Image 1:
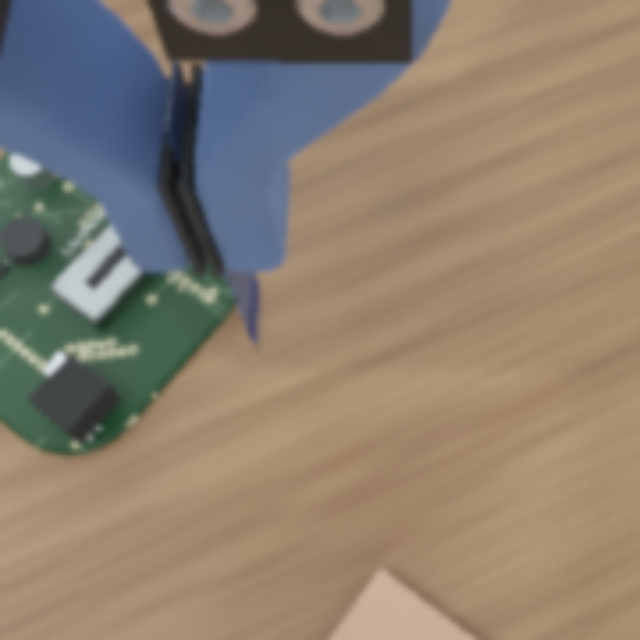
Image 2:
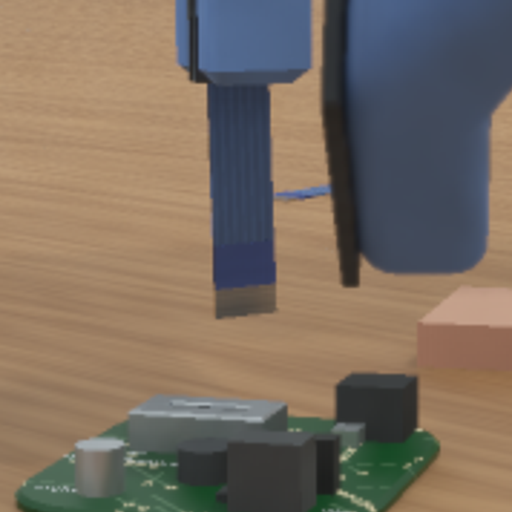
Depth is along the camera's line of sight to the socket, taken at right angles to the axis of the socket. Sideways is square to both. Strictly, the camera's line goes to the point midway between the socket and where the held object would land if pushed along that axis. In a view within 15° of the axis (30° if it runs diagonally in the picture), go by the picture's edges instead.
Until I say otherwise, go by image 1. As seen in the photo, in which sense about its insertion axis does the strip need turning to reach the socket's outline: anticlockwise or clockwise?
clockwise
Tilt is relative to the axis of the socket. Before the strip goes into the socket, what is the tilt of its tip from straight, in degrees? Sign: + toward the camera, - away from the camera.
+2°
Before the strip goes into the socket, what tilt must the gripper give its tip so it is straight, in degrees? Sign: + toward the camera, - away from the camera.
-2°
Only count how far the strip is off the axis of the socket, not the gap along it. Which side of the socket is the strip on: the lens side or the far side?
the lens side
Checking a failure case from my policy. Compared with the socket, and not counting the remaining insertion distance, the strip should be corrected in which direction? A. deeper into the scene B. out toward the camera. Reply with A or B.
A
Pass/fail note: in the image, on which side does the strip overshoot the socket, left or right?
Right
